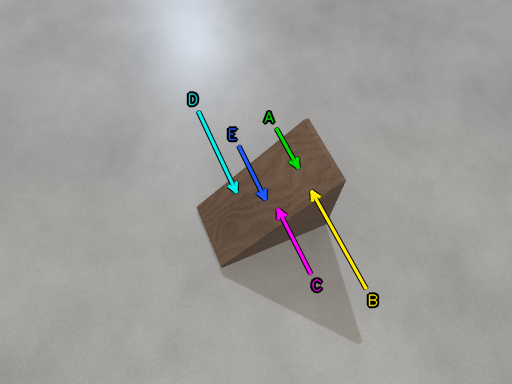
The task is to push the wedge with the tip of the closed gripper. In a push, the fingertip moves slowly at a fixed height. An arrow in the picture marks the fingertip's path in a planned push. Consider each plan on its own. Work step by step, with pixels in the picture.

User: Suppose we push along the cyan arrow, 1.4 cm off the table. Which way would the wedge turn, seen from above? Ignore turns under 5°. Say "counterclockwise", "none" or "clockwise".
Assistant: Center of mass: (278, 197)
Path: (198, 112) to (236, 191)
Looking along the push, its line passes 1.6 cm right of the center of mass.
Pushing on the right turns it counterclockwise.
Answer: counterclockwise

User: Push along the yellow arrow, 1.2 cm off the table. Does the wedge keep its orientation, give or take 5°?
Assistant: Center of mass: (278, 197)
Path: (365, 288) to (312, 191)
Looking along the push, its line passes 1.6 cm right of the center of mass.
Pushing on the right turns it counterclockwise.
Answer: No.
